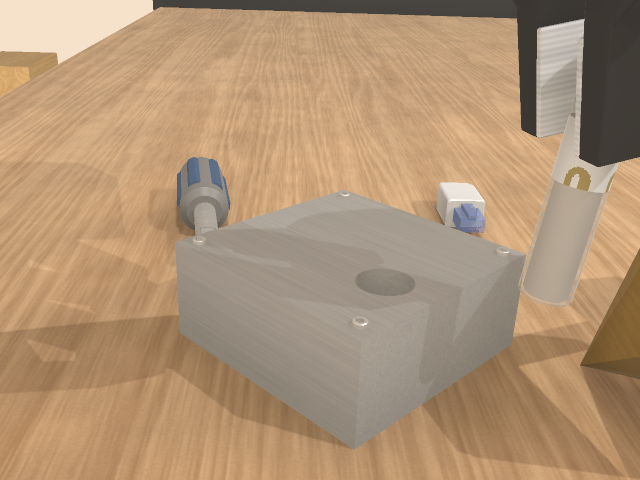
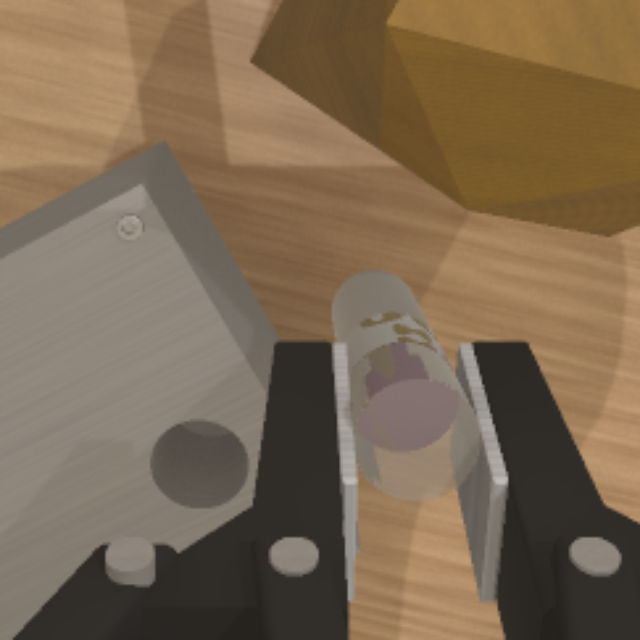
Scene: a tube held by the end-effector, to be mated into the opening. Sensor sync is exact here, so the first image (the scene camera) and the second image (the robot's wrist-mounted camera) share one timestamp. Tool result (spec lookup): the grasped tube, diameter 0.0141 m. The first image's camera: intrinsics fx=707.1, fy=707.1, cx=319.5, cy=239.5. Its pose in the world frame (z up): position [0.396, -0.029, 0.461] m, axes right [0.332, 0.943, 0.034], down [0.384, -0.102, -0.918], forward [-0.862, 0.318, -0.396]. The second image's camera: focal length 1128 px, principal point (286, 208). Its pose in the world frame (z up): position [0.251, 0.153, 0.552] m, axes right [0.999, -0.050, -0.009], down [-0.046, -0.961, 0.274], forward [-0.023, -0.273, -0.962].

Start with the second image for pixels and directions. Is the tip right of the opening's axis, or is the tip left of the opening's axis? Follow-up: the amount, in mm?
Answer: right, 29.3 mm
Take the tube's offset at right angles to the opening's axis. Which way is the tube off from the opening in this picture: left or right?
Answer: right
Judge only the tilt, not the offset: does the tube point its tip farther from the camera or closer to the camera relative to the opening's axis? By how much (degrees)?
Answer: farther, 8°
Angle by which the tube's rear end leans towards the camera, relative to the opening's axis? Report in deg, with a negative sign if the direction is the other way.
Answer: 8
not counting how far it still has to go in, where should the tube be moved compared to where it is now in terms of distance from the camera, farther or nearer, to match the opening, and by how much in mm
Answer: farther, 33.3 mm
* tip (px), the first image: (543, 295)
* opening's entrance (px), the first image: (385, 281)
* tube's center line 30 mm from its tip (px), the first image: (578, 188)
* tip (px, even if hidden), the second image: (373, 310)
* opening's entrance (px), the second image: (199, 465)
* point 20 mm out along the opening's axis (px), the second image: (189, 525)
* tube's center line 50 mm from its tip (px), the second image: (405, 404)
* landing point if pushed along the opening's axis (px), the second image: (371, 295)
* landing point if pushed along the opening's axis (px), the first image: (539, 319)
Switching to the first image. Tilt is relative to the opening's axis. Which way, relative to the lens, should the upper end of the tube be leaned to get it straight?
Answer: Toward the lens
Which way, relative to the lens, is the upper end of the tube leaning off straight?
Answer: Away from the lens
